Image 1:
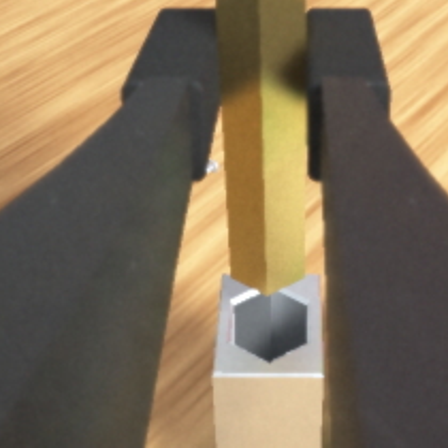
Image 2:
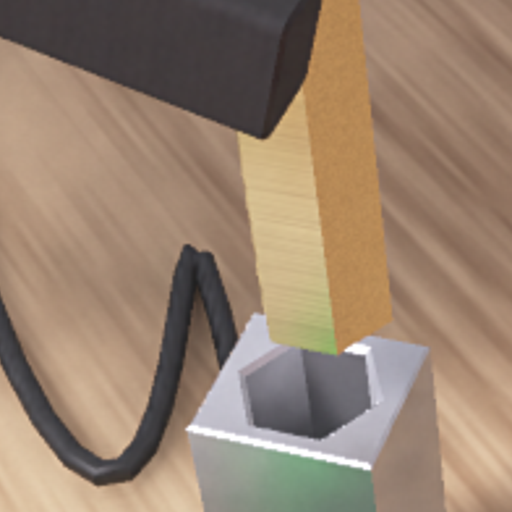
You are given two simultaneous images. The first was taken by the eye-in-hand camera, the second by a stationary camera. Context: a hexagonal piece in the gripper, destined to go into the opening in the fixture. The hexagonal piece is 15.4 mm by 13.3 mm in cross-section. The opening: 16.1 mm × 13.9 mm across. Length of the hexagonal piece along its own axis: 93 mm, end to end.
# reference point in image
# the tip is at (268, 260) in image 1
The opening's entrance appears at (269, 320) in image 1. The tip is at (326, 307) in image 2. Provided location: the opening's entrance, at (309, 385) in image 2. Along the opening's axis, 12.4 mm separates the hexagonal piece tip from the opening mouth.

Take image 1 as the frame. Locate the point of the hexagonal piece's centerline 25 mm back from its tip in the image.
(265, 157)
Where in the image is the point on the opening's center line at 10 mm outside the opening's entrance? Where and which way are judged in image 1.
(269, 284)
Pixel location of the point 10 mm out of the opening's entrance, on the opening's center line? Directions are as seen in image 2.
(300, 320)
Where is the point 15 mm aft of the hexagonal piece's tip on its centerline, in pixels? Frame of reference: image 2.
(312, 200)
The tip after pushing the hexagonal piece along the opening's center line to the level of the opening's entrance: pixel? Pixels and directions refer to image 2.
(337, 389)
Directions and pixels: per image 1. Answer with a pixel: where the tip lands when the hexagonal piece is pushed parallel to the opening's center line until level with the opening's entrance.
(268, 306)
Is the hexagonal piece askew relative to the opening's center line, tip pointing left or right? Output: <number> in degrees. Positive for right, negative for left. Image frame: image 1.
1
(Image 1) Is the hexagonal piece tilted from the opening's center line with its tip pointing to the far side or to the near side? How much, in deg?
0°
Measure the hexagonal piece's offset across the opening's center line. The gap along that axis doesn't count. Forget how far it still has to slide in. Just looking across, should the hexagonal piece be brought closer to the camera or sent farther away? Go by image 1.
closer
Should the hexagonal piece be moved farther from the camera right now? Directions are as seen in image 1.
No
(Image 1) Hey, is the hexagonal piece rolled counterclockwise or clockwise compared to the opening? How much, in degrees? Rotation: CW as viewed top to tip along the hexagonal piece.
0°
